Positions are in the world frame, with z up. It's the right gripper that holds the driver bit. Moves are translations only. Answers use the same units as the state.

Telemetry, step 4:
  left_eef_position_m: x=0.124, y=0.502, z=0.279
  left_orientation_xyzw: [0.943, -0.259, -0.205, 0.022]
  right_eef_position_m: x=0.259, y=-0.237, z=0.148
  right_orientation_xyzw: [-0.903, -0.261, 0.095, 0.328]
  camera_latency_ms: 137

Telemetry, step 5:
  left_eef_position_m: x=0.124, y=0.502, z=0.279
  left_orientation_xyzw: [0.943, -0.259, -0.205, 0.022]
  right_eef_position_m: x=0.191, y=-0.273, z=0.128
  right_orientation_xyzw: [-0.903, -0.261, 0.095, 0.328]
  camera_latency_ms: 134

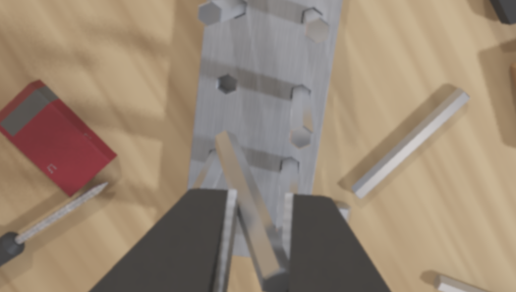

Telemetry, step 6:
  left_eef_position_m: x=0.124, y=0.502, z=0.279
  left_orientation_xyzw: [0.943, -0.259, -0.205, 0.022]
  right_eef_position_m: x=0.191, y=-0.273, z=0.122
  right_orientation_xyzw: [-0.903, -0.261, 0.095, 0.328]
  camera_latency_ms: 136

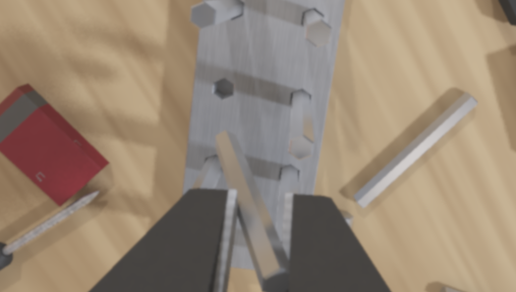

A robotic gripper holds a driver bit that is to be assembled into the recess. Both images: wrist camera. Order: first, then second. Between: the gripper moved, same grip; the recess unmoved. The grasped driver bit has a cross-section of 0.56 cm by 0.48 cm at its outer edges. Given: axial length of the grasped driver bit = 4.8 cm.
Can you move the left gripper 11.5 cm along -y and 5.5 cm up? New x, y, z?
x=0.124, y=0.387, z=0.334
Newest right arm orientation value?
[-0.903, -0.261, 0.095, 0.328]
